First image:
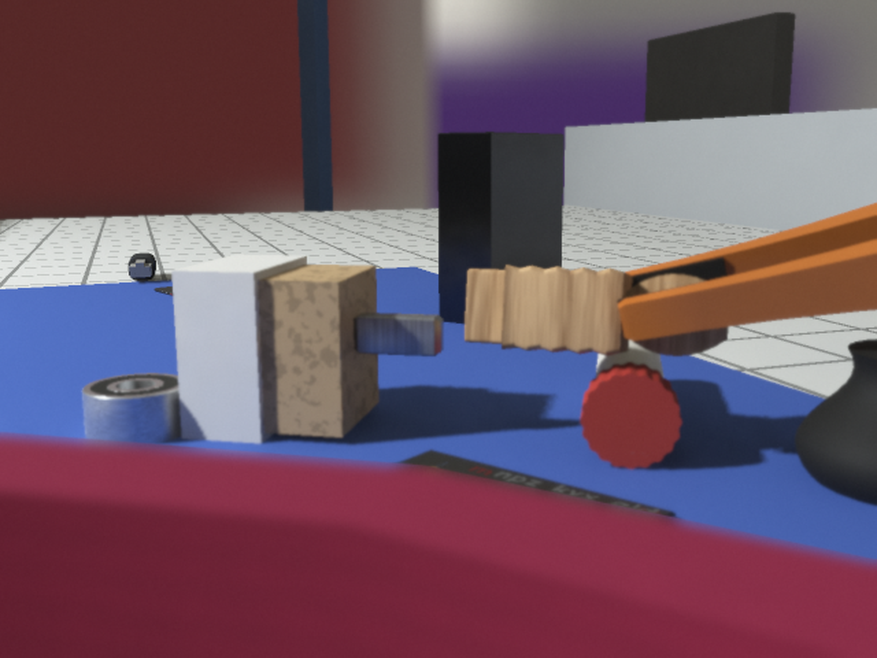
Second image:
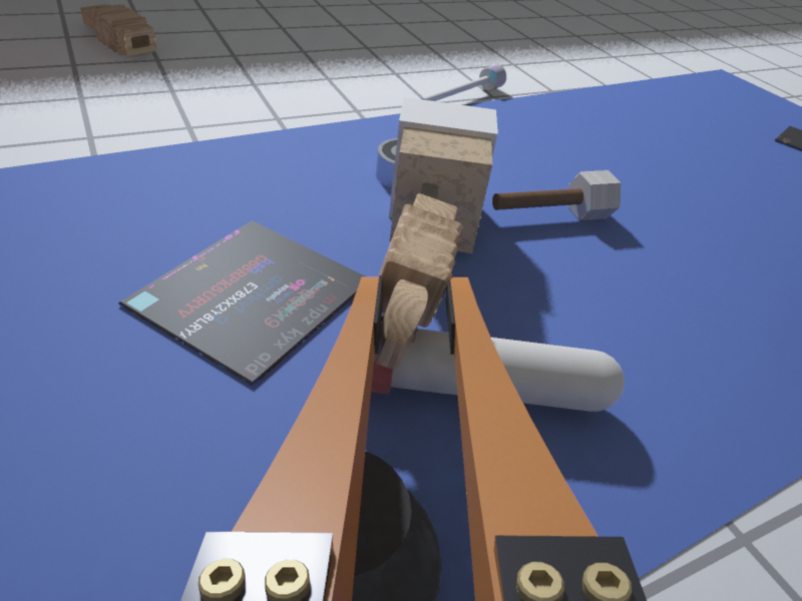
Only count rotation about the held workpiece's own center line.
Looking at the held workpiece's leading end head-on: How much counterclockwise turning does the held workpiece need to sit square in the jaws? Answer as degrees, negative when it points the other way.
-17.1
